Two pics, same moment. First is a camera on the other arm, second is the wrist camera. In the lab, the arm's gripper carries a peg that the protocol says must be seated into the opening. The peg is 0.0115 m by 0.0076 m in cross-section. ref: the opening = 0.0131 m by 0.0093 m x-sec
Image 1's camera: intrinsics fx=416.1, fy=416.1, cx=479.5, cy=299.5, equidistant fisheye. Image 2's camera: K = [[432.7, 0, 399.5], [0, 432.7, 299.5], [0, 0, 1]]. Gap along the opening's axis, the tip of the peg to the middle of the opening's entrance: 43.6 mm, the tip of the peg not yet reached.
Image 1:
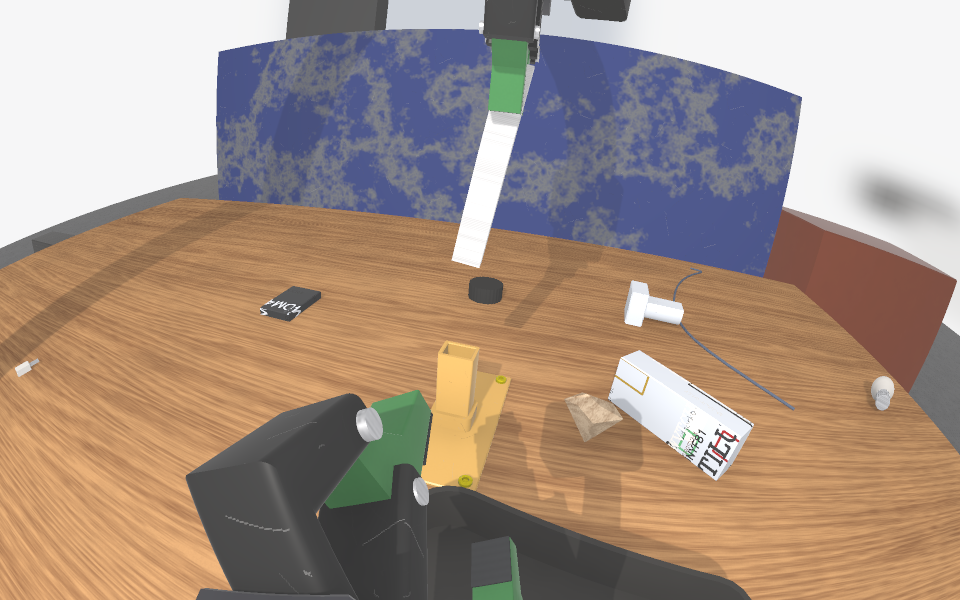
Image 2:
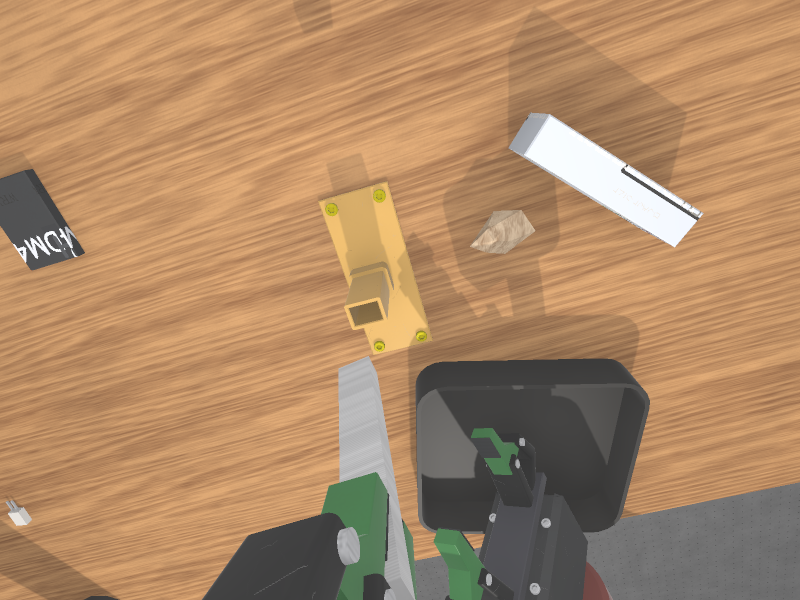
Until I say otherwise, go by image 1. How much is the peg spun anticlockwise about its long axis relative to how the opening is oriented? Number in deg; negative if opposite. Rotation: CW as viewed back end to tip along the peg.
+5
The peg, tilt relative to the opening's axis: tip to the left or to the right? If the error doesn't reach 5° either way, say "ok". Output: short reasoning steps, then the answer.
Tip at (466, 261)
50 mm back along its center line: (498, 141)
If it were straight, that would be at (478, 137)
The difference has a component of 20.1 px to the right
At about 2.66 px/mm, that's 20.1 / 2.66 = 7.6 mm
Its back end leans asin(7.6 / 50) = 9° that way, so its tip points to the left
Answer: left
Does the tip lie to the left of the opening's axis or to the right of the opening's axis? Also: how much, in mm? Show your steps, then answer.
Tip at (466, 261), opening at (459, 350)
Gap along the axis ≈ 43.6 mm
Pushed straight in, it lands at (459, 351)
Its miss has a component of 0.3 px to the right
Scale that way ≈ 2.19 px/mm
Offset = 0.3 / 2.19 = 0.1 mm
Answer: 0.1 mm right
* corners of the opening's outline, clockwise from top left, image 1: (448, 342), (475, 348), (470, 358), (442, 352)
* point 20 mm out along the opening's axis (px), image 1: (462, 311)
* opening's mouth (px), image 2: (365, 314)
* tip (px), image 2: (357, 370)
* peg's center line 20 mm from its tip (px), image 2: (360, 404)
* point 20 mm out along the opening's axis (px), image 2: (361, 336)
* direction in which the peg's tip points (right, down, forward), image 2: [-0.14, -0.37, 0.92]
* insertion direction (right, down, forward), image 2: [0.01, -0.41, 0.91]
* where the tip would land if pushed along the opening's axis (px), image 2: (367, 315)
